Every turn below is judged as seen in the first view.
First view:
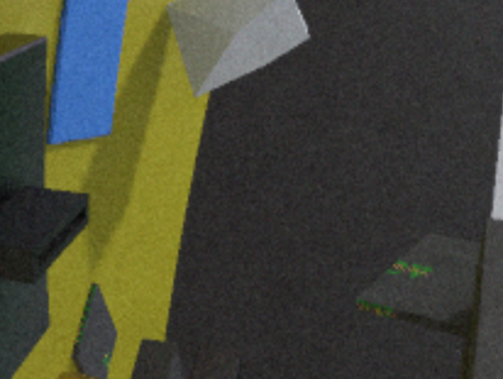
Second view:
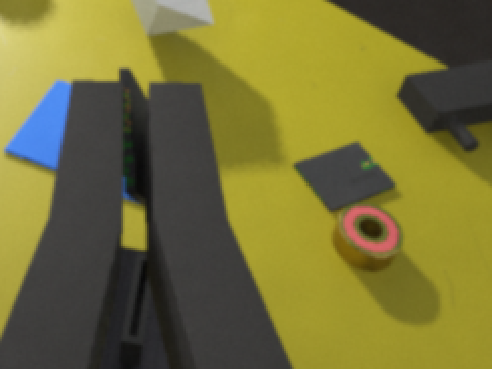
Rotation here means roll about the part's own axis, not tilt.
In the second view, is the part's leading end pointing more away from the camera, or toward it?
away

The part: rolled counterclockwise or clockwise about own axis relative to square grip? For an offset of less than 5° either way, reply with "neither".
neither
